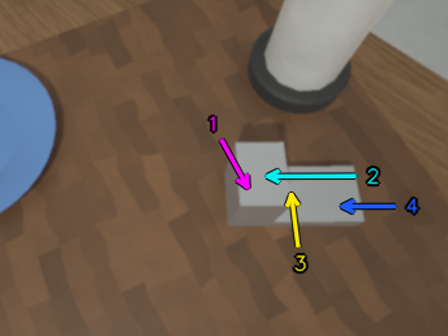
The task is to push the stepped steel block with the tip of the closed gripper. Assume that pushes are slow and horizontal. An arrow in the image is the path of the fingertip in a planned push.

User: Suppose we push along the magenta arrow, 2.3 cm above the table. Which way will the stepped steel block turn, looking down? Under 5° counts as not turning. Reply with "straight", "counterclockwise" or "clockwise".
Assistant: counterclockwise
